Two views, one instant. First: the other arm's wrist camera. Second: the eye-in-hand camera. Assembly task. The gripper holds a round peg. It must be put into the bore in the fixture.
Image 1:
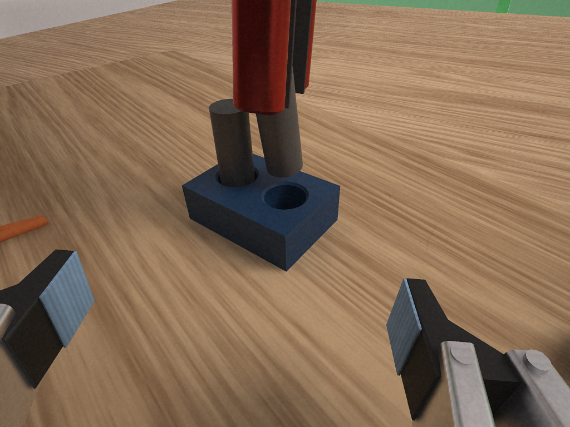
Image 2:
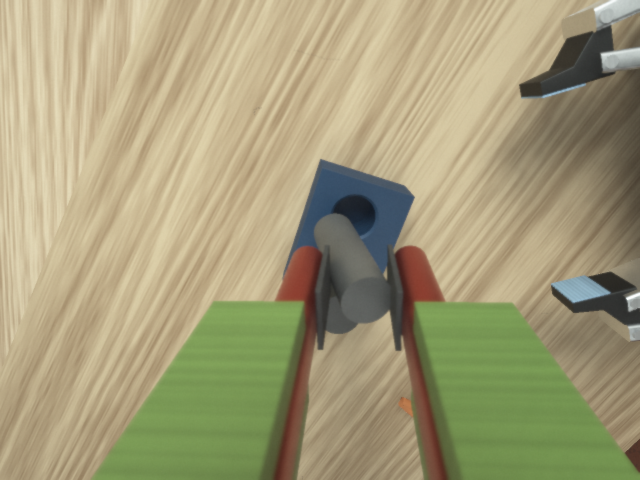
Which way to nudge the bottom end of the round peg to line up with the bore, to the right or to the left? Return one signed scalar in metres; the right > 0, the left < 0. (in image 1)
0.000

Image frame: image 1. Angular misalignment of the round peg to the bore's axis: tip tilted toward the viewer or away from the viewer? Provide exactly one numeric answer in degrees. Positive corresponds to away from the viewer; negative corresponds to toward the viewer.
6

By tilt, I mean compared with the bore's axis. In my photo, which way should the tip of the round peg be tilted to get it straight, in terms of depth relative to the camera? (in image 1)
Toward the camera

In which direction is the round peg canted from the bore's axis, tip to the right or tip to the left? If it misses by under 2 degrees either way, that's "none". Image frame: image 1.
Right

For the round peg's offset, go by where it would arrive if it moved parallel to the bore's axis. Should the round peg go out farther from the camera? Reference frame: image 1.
No

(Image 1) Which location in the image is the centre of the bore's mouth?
(285, 194)

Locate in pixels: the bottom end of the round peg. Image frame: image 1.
(284, 165)

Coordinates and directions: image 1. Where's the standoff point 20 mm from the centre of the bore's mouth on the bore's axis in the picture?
(283, 158)

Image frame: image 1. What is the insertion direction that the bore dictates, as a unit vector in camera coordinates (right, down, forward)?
[0.03, 0.79, 0.62]

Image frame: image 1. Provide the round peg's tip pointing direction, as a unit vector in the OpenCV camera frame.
[0.13, 0.71, 0.69]

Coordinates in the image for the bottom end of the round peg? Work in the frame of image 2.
(333, 232)

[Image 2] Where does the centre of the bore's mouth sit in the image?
(354, 217)

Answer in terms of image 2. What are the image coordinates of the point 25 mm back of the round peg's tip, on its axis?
(345, 257)

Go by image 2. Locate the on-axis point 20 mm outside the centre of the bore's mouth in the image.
(359, 232)

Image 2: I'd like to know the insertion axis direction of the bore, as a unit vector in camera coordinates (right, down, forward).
[-0.04, -0.36, 0.93]

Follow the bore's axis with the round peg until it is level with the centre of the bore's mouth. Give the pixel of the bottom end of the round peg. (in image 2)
(332, 225)

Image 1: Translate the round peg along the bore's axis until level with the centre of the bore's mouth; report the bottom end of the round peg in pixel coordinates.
(285, 182)

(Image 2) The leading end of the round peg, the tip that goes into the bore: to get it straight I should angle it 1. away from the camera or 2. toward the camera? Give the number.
1

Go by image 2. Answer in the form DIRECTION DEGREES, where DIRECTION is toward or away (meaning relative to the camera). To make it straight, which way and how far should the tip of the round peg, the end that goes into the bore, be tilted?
away 5

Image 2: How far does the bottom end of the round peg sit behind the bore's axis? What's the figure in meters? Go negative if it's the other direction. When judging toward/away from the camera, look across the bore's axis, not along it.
0.001
